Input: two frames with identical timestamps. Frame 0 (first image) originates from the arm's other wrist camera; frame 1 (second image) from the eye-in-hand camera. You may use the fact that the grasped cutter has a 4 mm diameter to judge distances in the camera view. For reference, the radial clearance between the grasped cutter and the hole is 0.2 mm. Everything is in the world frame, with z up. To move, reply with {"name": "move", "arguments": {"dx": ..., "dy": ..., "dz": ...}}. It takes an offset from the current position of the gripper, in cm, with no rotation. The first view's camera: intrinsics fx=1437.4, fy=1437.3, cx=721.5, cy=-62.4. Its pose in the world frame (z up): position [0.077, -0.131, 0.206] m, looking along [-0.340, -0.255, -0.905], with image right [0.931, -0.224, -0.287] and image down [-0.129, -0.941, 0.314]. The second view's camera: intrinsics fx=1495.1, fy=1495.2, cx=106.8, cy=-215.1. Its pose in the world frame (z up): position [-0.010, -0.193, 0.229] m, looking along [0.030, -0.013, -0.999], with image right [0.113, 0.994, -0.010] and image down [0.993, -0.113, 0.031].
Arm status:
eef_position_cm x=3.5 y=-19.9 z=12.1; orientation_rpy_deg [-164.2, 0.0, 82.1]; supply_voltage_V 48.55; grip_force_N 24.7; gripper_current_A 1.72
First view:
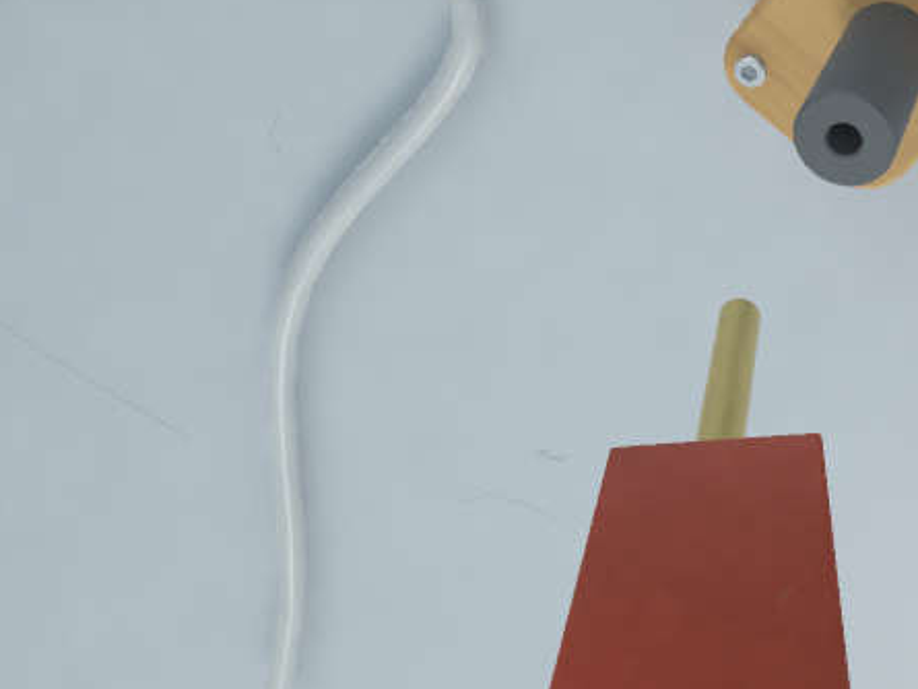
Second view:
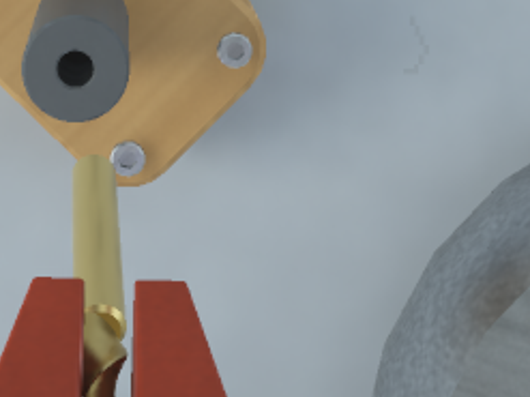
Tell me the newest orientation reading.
[-164.2, 0.0, 82.1]
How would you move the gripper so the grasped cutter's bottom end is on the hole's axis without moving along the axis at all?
{"name": "move", "arguments": {"dx": 0.0, "dy": -0.3, "dz": 0.0}}
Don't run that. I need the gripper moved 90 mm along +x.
{"name": "move", "arguments": {"dx": 9.0, "dy": 0.0, "dz": 0.0}}
